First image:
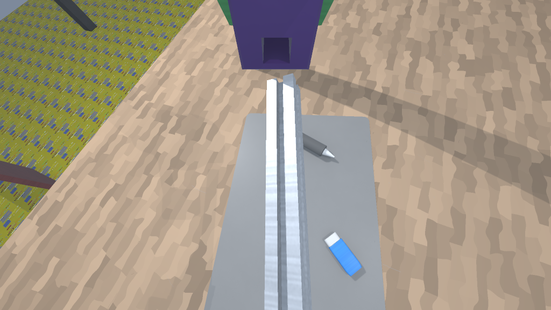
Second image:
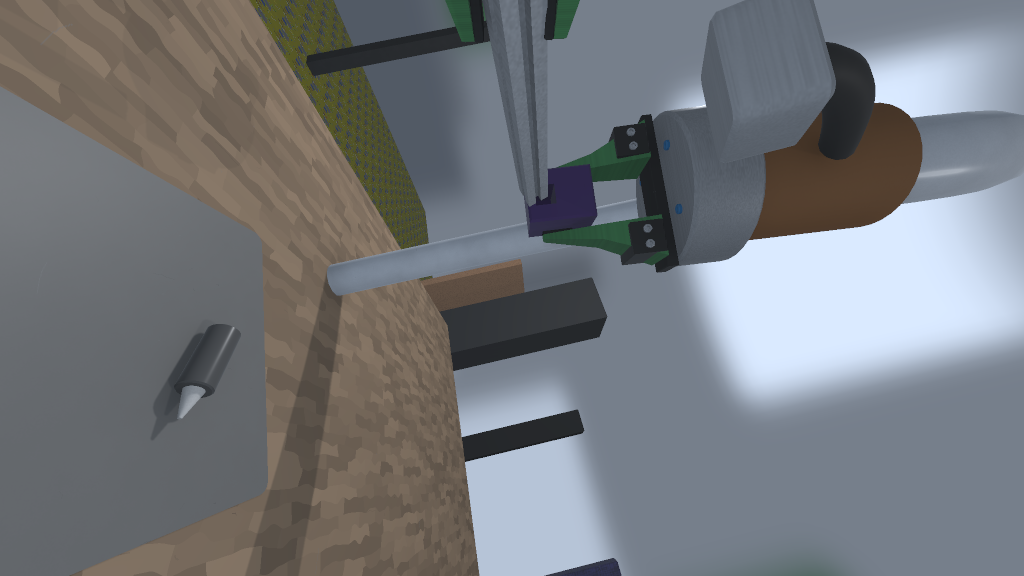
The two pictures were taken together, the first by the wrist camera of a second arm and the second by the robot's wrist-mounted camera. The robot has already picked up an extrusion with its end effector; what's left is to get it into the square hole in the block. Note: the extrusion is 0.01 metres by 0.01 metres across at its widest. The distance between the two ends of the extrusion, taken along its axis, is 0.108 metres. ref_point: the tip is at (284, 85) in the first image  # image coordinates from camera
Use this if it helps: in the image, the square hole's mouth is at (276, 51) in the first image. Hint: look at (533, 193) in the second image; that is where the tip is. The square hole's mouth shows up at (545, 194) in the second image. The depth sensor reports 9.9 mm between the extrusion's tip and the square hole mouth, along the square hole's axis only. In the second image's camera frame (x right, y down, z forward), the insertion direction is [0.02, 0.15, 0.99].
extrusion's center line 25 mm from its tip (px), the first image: (285, 146)
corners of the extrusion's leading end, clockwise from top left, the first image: (266, 80), (292, 73), (300, 90), (276, 95)
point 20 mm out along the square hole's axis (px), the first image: (276, 94)
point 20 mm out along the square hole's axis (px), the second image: (548, 175)
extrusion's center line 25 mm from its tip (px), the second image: (530, 167)
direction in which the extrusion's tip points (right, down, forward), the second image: [0.10, 0.14, 0.99]
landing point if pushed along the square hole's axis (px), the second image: (532, 201)
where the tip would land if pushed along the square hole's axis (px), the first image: (283, 66)
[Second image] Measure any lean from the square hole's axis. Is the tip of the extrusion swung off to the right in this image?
Yes.
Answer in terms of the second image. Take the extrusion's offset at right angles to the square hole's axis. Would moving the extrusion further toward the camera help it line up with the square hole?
No
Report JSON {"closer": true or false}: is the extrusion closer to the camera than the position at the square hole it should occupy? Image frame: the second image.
{"closer": true}
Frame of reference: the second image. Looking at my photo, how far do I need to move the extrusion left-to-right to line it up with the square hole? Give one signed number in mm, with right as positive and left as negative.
+5.7 mm
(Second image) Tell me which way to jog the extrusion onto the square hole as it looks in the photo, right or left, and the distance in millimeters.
Right, 5.7 millimeters
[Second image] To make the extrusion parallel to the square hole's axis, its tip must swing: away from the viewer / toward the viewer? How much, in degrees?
1.4° toward
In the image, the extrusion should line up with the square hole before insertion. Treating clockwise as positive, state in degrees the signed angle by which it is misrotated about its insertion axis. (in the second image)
-22.0°
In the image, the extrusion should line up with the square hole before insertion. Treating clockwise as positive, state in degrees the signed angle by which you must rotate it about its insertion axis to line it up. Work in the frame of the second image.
+22.0°
